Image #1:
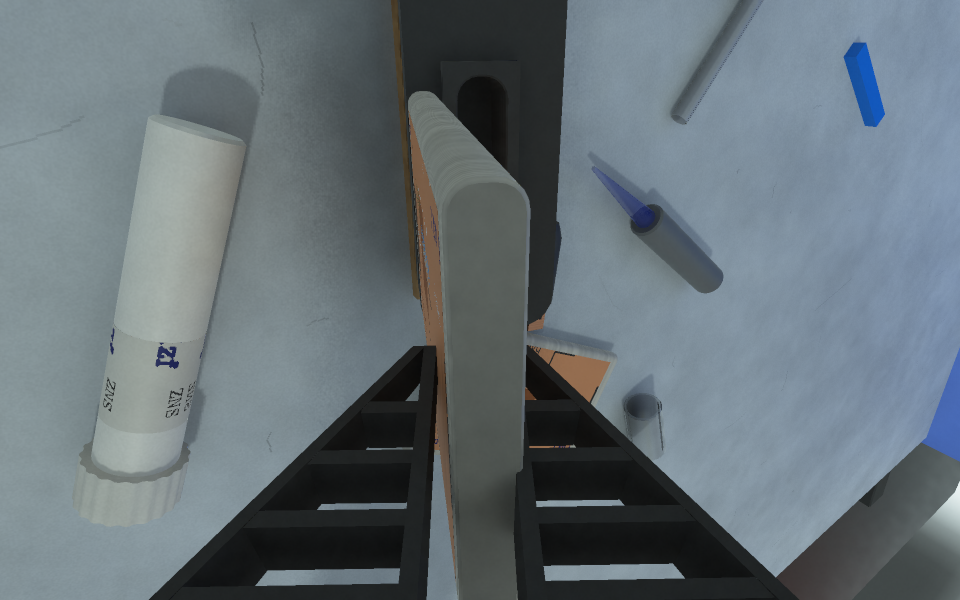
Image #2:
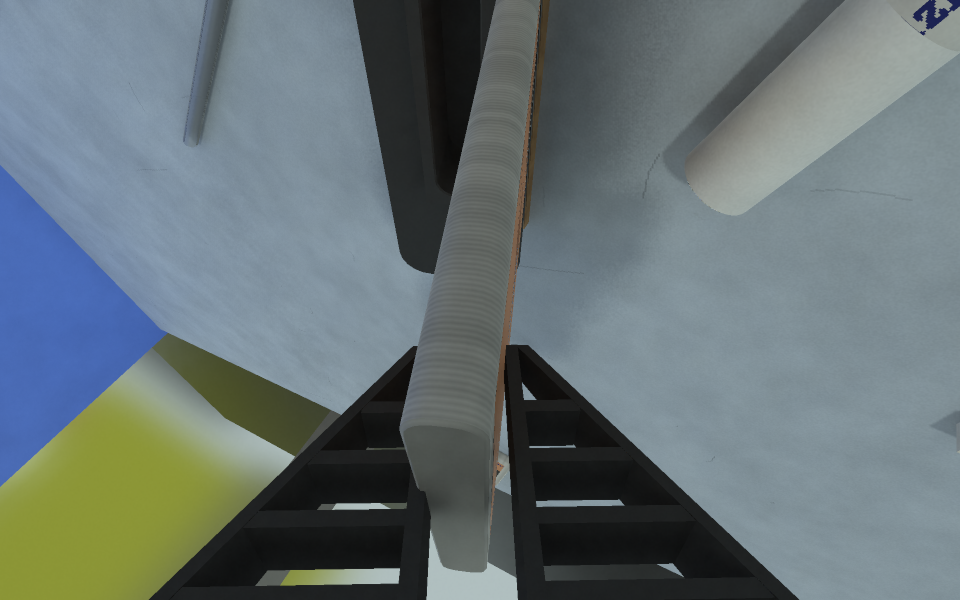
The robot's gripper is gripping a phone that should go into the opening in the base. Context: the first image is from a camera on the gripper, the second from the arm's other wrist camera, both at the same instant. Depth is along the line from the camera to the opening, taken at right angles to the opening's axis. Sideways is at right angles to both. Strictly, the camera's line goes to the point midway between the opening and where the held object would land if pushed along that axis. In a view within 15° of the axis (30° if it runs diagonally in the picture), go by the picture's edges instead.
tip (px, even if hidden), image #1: [429, 209]
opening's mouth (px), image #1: [483, 204]
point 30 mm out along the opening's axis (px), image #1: [503, 238]
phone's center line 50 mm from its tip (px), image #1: [446, 279]
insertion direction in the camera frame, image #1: [-0.16, -0.43, 0.89]
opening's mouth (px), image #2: [454, 93]
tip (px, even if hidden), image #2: [516, 95]
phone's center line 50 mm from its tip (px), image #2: [495, 243]
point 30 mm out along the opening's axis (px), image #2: [433, 170]
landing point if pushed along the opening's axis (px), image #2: [516, 95]
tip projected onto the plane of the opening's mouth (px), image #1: [429, 209]

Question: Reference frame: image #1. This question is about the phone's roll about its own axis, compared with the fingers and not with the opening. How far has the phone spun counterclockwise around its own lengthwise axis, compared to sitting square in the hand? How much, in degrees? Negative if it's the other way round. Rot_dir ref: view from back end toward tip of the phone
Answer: 0.9

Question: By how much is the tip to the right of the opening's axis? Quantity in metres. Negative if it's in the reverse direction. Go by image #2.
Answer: 0.0151
